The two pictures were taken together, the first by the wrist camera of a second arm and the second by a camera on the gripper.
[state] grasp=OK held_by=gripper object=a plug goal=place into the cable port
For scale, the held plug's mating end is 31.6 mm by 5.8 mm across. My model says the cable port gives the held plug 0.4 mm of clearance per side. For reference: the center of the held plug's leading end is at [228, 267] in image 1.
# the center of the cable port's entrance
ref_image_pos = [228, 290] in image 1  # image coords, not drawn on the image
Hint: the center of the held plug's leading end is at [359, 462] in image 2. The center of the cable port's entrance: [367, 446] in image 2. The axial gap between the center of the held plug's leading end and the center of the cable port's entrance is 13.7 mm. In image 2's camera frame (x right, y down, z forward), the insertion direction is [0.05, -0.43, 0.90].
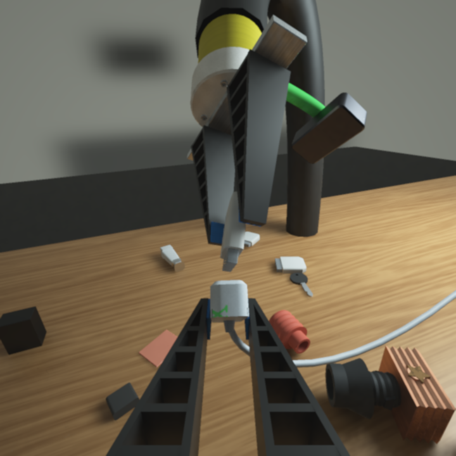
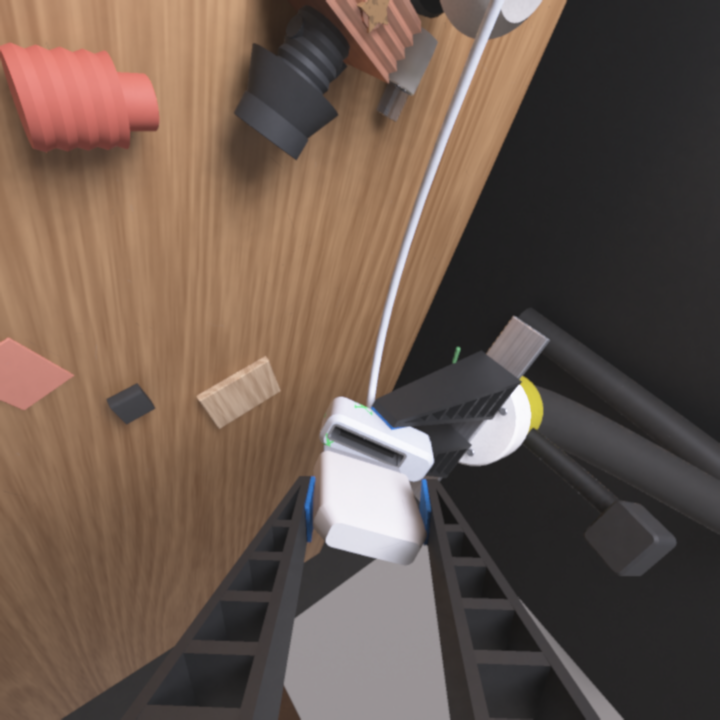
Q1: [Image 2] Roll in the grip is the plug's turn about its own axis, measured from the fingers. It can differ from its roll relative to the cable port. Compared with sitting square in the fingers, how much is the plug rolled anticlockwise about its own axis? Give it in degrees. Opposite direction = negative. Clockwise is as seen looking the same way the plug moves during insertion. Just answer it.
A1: -22
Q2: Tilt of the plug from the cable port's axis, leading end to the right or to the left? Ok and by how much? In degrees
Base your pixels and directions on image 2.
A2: left, 8 degrees
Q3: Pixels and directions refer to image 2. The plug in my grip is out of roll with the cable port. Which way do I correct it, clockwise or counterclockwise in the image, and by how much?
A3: Clockwise, by 4°.
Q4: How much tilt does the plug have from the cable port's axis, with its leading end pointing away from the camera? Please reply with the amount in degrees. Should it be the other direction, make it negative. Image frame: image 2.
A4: 7
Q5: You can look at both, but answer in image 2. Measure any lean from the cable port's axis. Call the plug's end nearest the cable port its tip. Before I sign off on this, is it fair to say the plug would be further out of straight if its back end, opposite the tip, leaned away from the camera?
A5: No
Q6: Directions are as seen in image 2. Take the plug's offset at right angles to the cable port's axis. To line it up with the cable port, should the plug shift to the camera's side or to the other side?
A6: the other side
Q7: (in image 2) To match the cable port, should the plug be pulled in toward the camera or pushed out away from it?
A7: Pushed out
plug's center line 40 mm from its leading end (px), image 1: [236, 205]
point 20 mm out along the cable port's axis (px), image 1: [226, 255]
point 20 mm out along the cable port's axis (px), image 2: [365, 479]
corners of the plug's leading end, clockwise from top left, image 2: [323, 444], [399, 467], [393, 479], [318, 457]
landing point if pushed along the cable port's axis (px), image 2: [361, 441]
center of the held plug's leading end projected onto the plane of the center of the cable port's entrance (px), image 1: [229, 291]
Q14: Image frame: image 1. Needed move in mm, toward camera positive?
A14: 3 mm
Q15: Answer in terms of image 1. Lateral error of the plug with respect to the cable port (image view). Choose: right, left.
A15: Right
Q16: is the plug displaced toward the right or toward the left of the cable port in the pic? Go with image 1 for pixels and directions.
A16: toward the right
